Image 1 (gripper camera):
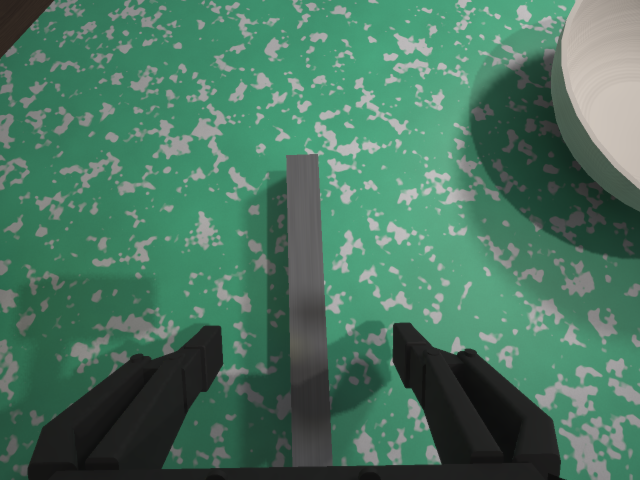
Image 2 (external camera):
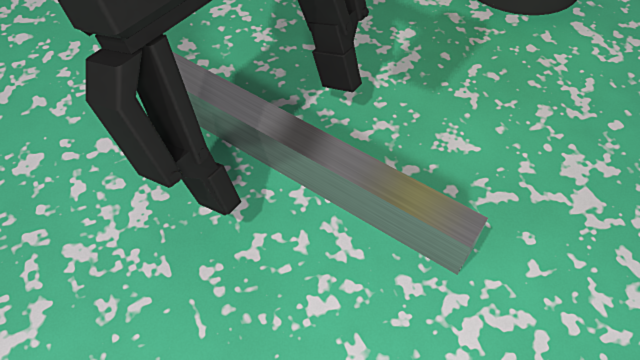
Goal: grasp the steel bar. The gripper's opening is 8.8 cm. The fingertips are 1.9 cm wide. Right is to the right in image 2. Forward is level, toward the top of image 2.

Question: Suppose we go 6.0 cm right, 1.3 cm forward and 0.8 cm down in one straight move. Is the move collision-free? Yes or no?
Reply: No
